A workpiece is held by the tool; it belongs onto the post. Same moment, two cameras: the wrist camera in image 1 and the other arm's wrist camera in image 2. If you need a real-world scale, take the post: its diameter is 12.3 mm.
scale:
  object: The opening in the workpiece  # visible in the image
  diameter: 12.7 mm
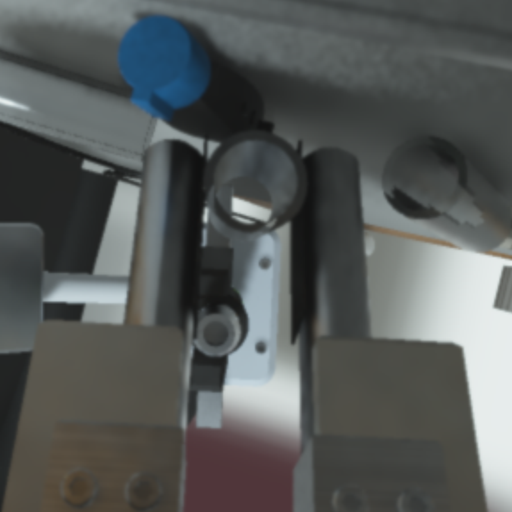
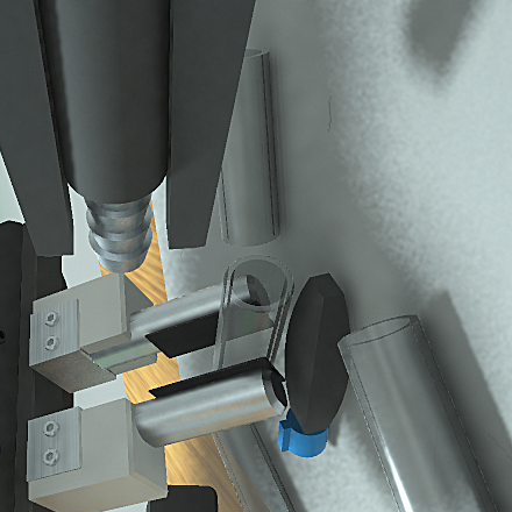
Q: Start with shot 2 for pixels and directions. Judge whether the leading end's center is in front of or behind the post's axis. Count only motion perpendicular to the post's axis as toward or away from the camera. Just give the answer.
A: Behind

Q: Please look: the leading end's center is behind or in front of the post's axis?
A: Behind

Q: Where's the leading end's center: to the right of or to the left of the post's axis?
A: Right

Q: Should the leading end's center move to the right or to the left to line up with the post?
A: Left

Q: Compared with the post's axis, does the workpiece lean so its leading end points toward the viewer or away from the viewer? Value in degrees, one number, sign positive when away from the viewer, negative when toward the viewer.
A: -1
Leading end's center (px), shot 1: (243, 205)
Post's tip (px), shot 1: (215, 333)
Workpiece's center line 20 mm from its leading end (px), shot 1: (247, 197)
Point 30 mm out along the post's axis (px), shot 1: (213, 349)
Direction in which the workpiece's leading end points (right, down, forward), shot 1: [0.01, 0.09, 1.00]
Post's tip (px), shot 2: (121, 253)
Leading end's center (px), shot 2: (258, 282)
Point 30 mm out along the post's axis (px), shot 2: (127, 332)
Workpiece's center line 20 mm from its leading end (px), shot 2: (249, 328)
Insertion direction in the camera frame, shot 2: [-0.02, -0.54, -0.84]
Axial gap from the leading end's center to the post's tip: 19.6 mm
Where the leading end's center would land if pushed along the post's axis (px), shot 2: (269, 226)
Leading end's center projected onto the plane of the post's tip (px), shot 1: (241, 211)

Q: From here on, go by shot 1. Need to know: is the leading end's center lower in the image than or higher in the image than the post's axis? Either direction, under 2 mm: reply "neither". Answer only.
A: Higher
